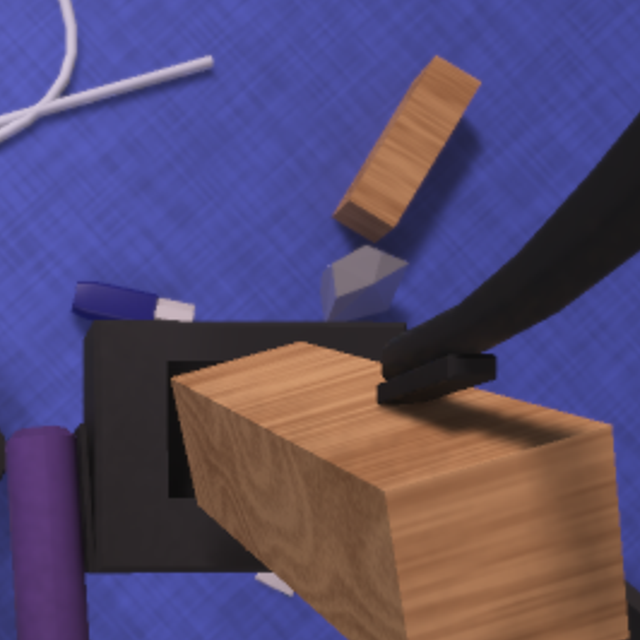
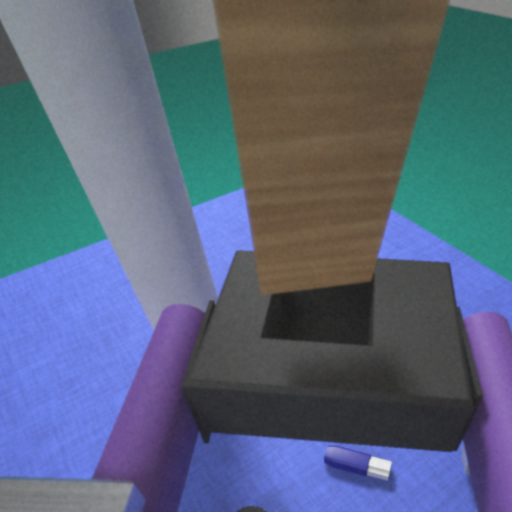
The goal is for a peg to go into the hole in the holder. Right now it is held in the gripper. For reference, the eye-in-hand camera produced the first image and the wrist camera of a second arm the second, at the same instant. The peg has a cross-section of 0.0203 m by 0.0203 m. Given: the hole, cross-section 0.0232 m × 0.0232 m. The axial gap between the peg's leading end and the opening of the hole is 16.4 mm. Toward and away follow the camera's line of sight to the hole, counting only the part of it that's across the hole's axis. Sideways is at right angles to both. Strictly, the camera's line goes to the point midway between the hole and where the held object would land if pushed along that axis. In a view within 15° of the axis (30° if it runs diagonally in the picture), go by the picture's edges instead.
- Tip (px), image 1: [248, 424]
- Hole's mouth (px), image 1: [235, 429]
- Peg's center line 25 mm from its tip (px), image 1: [316, 461]
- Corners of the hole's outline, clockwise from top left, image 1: [167, 360], [302, 361], [304, 498], [168, 498]
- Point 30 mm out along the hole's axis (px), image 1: [293, 406]
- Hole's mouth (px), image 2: [321, 303]
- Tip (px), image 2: [307, 242]
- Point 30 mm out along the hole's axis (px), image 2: [321, 171]
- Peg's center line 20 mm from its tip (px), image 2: [310, 157]
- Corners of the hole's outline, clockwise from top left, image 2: [278, 267], [374, 273], [373, 346], [260, 338]
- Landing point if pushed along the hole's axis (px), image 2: [309, 305]
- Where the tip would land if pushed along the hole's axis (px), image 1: [221, 435]

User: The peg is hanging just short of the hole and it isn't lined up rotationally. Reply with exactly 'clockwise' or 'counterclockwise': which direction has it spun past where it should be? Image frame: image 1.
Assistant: counterclockwise

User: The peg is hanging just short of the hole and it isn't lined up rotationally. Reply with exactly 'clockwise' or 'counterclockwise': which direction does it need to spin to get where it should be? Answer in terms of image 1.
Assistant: clockwise

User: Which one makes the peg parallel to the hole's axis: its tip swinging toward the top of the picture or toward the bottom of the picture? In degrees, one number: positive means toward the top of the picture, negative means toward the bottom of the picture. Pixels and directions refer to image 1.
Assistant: -18

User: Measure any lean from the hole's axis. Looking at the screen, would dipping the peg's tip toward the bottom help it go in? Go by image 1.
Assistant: Yes

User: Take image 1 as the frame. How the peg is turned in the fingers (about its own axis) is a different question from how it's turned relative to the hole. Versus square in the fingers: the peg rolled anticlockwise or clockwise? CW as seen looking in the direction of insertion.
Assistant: Anticlockwise

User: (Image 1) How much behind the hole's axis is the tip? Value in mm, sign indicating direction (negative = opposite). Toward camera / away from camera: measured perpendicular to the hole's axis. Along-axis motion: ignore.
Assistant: -2.7

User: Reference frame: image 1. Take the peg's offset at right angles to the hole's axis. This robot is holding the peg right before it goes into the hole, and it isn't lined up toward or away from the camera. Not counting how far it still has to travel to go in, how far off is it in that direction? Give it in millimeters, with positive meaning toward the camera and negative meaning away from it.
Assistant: +2.7 mm

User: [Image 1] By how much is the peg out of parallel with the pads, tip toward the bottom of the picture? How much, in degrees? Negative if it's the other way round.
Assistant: -17
